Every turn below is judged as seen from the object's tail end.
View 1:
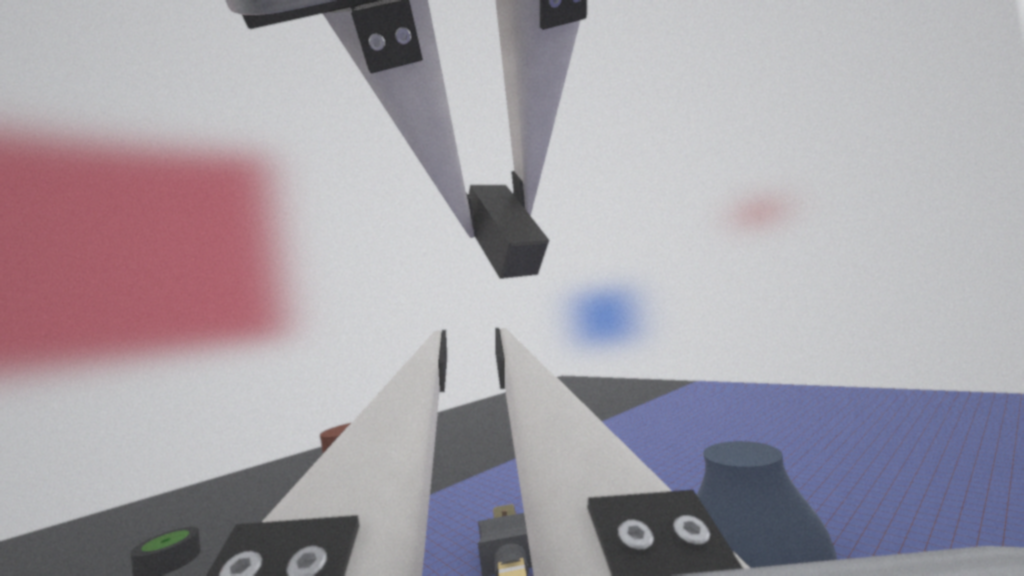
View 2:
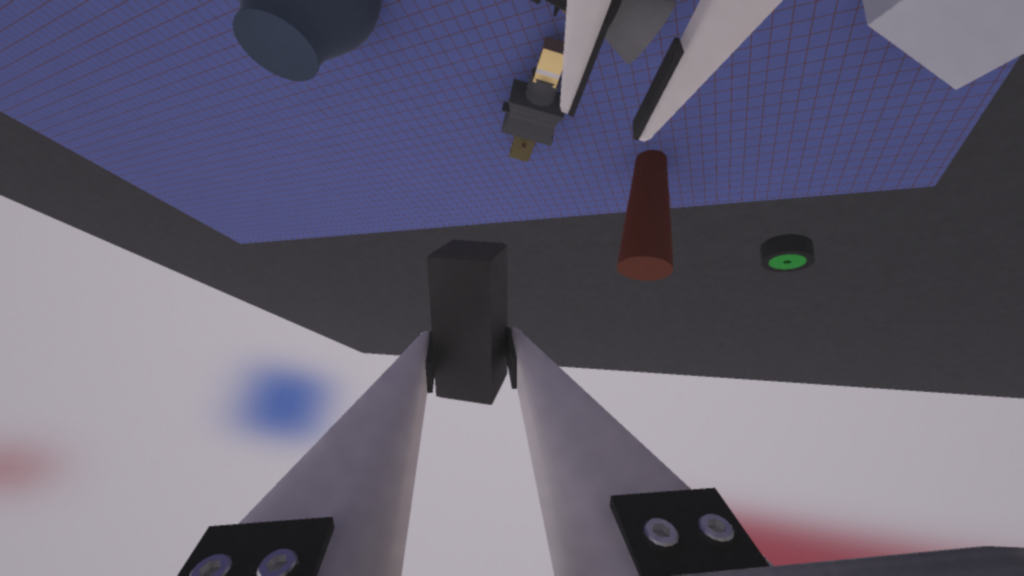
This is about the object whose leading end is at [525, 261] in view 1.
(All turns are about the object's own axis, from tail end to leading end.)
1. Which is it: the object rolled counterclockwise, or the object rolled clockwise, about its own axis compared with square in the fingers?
Counterclockwise

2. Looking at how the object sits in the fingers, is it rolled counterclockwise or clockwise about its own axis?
Counterclockwise
